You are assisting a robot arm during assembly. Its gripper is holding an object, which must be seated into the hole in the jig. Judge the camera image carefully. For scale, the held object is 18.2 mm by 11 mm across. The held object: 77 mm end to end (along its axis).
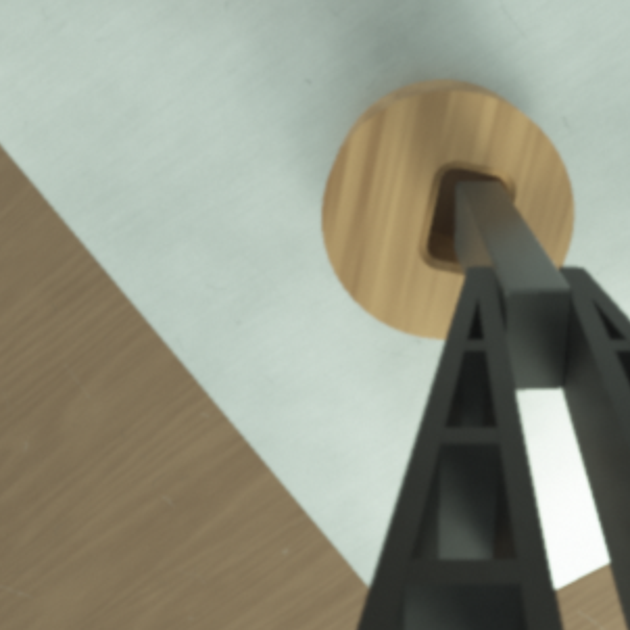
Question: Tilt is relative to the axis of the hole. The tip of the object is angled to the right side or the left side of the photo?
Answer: It is angled to the left side.
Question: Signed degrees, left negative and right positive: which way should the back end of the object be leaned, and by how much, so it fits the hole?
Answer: -1.9°
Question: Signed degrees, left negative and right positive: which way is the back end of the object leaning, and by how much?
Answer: +1.9°
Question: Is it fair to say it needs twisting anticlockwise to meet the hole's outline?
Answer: No
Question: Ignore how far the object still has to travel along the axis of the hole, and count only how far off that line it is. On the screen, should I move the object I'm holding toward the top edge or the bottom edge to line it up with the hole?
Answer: bottom
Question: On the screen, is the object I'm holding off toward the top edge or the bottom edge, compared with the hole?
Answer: top
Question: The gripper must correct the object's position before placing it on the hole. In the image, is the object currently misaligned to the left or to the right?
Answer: To the right
